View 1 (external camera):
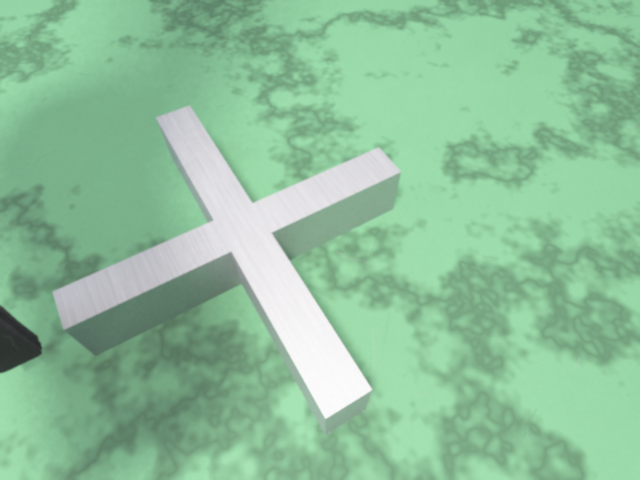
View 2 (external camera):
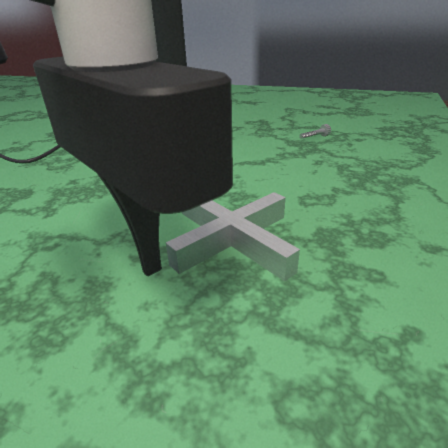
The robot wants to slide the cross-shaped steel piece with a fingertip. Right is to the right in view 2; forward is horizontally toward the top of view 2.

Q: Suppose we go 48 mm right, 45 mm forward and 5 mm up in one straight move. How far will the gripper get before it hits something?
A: About 12 mm
